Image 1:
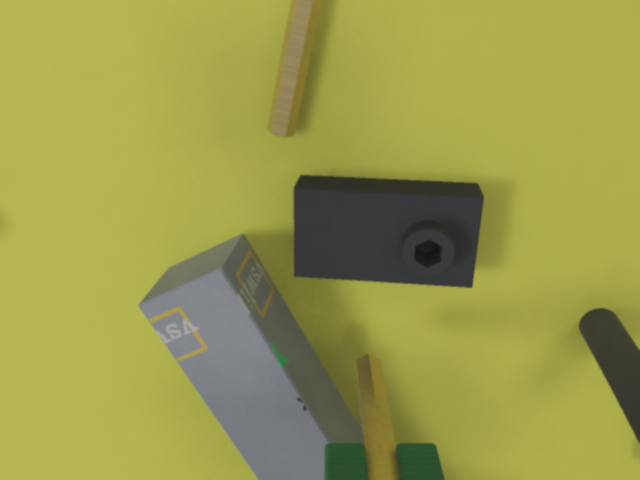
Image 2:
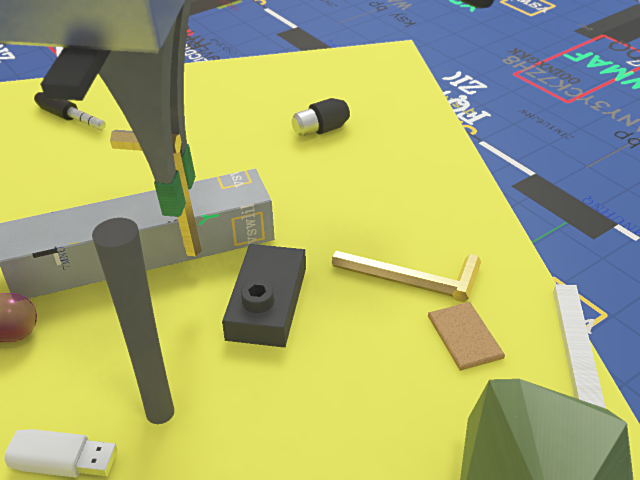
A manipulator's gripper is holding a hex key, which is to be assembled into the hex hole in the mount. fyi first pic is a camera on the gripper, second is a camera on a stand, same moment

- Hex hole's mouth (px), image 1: (428, 253)
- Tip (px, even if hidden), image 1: (368, 364)
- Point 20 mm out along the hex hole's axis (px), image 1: (432, 287)
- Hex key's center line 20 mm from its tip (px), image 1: (374, 410)
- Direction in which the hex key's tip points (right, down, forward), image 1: [0.00, -0.39, 0.92]
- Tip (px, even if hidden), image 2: (193, 250)
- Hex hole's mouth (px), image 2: (257, 290)
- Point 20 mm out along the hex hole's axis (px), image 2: (253, 257)
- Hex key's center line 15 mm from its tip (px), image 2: (188, 228)
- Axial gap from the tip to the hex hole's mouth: 6.5 mm
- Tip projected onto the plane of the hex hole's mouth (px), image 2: (195, 261)
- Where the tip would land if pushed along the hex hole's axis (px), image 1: (369, 351)
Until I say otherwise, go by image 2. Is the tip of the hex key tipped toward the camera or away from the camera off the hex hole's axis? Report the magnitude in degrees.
Away, 7°
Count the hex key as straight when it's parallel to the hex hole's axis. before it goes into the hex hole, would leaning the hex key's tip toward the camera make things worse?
no
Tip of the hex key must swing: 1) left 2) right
1
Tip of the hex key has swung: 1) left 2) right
2
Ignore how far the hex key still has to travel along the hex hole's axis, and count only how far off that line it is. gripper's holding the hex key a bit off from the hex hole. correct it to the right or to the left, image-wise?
to the right
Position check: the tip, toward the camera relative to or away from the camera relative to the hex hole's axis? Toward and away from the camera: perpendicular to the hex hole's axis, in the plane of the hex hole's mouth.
Away
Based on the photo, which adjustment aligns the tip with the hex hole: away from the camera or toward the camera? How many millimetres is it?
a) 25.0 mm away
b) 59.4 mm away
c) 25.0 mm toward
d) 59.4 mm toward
c
